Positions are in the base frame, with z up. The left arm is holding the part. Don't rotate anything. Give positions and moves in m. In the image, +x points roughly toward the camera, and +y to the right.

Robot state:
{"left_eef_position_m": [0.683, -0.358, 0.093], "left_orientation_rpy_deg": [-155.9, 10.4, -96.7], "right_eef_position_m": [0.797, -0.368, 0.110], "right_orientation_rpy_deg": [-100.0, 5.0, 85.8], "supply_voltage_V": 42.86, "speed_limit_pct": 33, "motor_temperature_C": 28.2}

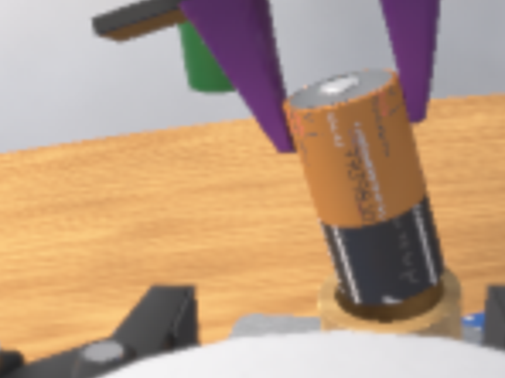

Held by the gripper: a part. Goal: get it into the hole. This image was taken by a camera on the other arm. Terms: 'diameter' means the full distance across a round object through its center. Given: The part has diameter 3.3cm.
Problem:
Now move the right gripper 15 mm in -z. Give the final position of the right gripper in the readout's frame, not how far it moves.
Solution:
[0.797, -0.368, 0.095]
